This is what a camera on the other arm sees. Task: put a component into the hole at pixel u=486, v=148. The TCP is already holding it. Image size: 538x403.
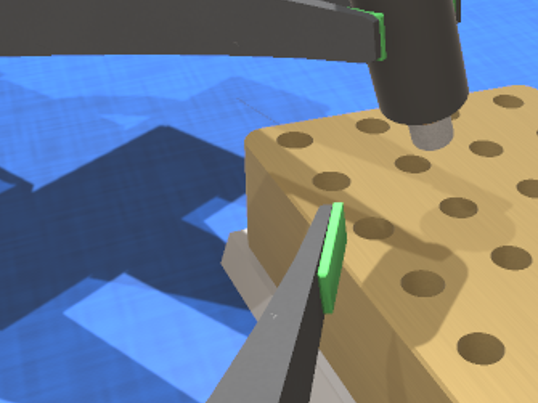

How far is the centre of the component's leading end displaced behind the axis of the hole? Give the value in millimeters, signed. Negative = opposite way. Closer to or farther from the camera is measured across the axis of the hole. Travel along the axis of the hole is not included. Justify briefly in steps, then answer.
Leading end at (433, 137), hole at (486, 148)
Gap along the axis ≈ 25.7 mm
Pushed straight in, it lands at (424, 235)
Its miss has a component of 92.0 px toward the viewer
Scale that way ≈ 2.0 px/mm
Offset = 92.0 / 2.0 = 46.0 mm
Answer: -46.0
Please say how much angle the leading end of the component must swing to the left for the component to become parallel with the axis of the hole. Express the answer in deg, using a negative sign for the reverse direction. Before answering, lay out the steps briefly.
Leading end at (433, 137)
30 mm back along its center line: (406, 20)
If it were straight, that would be at (444, 5)
The difference has a component of 35.3 px to the left
At about 5.07 px/mm, that's 35.3 / 5.07 = 7.0 mm
Its rear end leans asin(7.0 / 30) = 13° that way, so its leading end points to the right
Answer: +13
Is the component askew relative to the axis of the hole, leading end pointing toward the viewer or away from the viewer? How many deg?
13° away
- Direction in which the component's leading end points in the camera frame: [0.13, 0.71, 0.69]
